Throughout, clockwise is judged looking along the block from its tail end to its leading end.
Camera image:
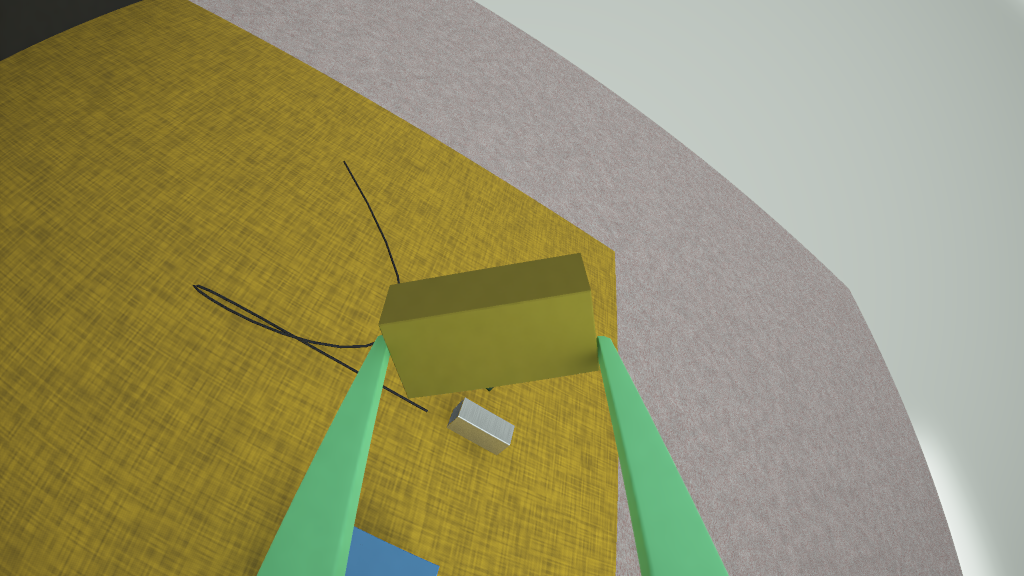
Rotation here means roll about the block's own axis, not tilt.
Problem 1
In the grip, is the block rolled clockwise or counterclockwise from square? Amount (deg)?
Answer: counterclockwise, 11.6°
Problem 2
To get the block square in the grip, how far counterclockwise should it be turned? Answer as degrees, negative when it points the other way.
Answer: -11.6
